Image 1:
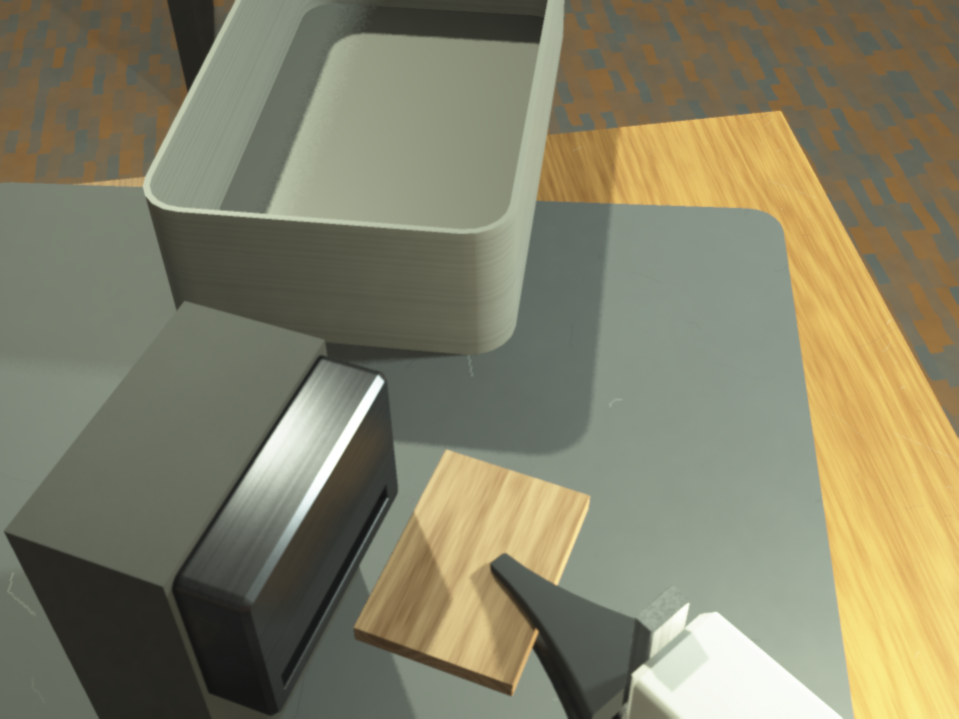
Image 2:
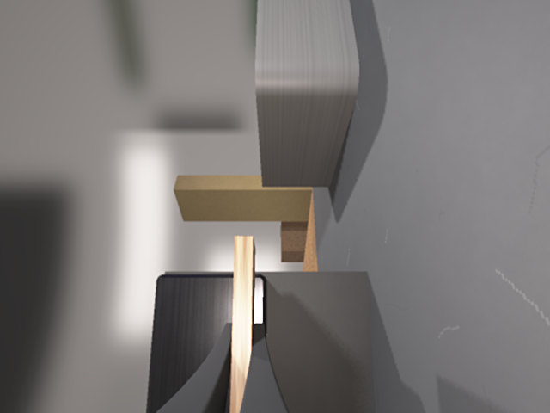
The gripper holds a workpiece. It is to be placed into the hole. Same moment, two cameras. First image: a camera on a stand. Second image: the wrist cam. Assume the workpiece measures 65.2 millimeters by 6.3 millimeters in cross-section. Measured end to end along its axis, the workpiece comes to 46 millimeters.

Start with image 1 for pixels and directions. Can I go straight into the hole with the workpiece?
Not yet. Move the workpiece 16.4 mm toward the bottom of the picture and 12.9 mm nearer to the camera. Then push it straight in.
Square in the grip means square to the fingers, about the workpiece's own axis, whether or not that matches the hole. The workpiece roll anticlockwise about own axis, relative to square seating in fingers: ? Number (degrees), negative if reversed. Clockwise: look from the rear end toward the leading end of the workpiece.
0.0
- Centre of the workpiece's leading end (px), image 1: (402, 539)
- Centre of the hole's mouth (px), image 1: (338, 580)
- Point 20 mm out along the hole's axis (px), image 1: (404, 602)
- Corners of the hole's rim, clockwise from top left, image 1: (386, 484), (388, 498), (284, 688), (281, 675)
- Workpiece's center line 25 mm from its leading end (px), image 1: (483, 567)
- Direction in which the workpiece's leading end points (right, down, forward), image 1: [-0.93, -0.28, 0.23]
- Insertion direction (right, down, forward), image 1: [-0.93, -0.25, 0.26]
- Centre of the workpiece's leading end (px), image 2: (247, 320)
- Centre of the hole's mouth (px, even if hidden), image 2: (242, 364)
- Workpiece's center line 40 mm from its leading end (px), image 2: (242, 334)
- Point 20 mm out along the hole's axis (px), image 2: (237, 376)
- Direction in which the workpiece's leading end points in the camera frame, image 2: [-0.04, 0.22, 0.97]
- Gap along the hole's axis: 10.0 mm
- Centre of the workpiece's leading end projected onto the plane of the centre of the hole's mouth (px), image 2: (249, 318)
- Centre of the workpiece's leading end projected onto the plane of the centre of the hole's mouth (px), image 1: (370, 529)
